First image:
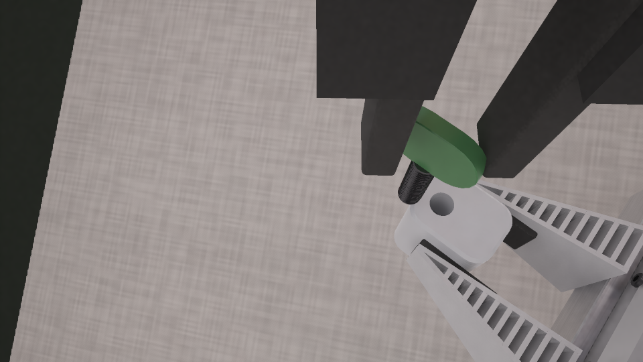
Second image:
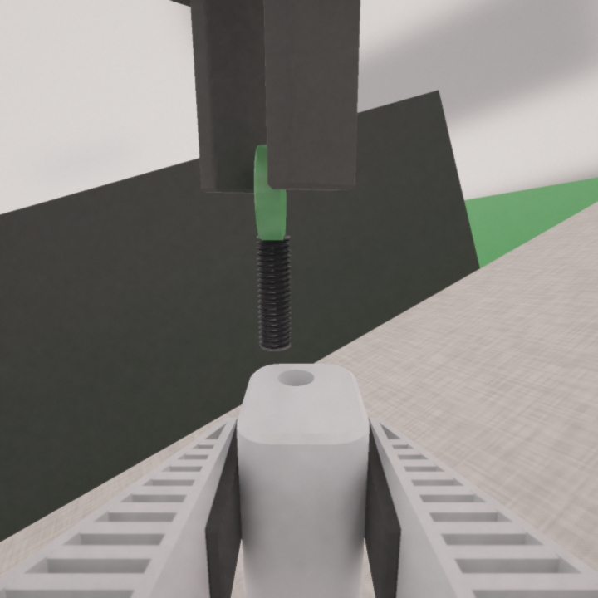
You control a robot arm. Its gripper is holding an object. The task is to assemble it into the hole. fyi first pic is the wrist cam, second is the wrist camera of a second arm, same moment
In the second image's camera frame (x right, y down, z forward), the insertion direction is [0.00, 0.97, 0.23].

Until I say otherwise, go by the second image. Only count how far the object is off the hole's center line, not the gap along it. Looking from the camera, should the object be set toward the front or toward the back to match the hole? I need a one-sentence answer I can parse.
It should be set toward the front.
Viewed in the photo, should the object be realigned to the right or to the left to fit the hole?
Right
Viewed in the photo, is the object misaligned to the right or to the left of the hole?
Left
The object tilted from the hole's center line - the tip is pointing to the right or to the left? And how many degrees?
0°
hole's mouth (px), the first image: (441,204)
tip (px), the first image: (409,193)
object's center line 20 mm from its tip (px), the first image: (421,170)
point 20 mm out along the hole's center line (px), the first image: (458,182)
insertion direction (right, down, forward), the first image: [-0.01, 0.36, 0.93]
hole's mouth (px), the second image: (295,377)
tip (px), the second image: (275,345)
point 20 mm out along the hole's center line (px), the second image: (295,289)
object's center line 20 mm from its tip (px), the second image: (273,264)
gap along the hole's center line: 4 mm
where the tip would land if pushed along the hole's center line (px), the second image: (275,359)
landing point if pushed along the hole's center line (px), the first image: (407,197)
